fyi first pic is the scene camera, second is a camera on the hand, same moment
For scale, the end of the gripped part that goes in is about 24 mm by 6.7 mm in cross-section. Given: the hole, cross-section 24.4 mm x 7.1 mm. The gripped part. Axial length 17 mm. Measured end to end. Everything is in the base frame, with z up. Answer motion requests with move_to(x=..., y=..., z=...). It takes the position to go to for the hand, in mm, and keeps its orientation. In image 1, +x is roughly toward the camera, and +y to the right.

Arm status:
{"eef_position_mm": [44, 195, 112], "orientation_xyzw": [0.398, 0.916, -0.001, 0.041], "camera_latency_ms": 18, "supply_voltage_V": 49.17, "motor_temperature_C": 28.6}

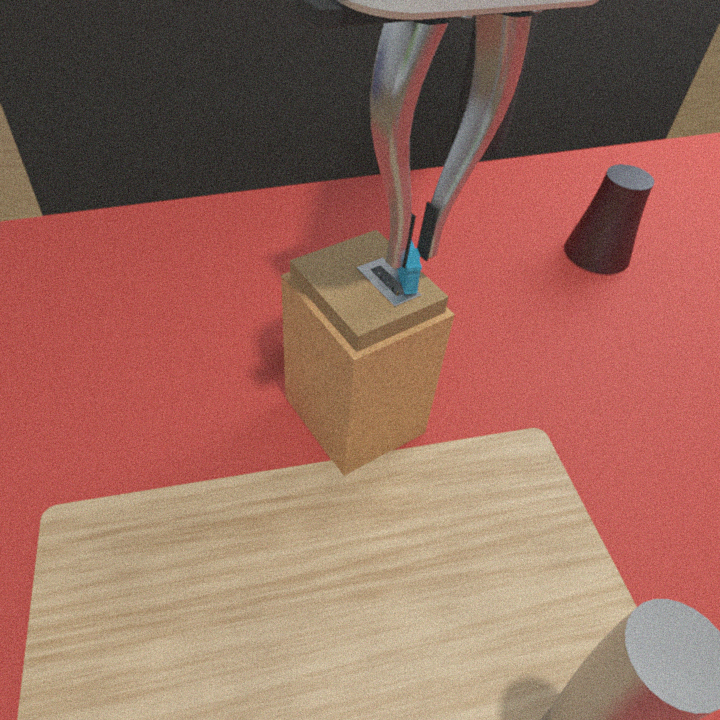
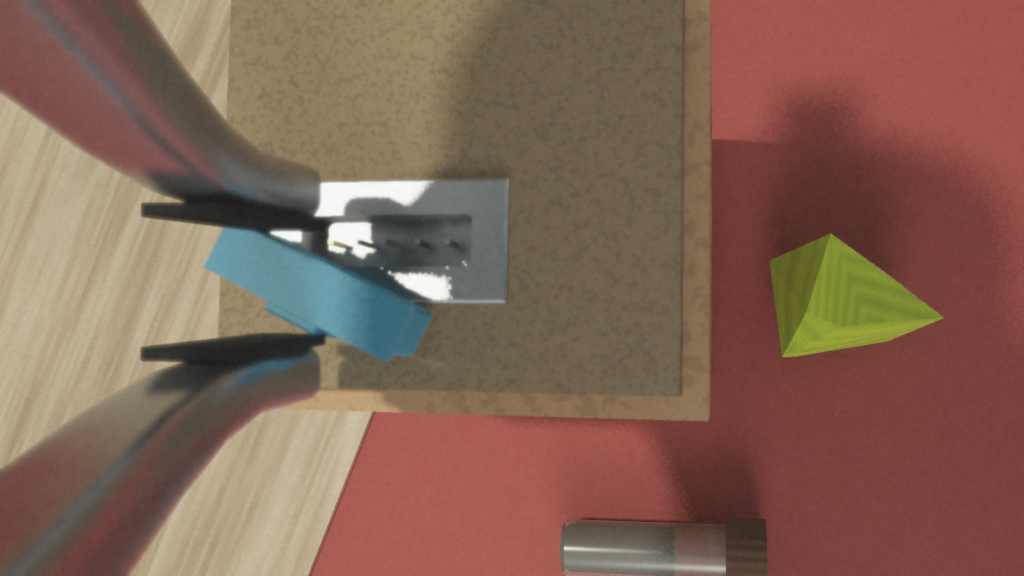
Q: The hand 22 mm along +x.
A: move_to(x=66, y=195, z=112)
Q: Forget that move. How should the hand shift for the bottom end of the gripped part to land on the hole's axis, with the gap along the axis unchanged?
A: move_to(x=46, y=186, z=112)
